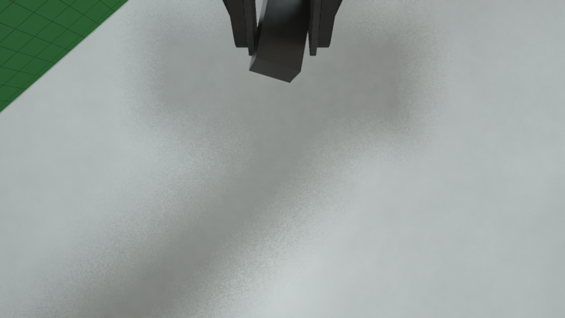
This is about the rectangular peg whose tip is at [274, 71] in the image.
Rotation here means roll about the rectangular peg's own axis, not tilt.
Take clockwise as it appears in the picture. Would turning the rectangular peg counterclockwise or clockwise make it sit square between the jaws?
Counterclockwise

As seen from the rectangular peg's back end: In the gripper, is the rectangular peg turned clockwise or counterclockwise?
Counterclockwise
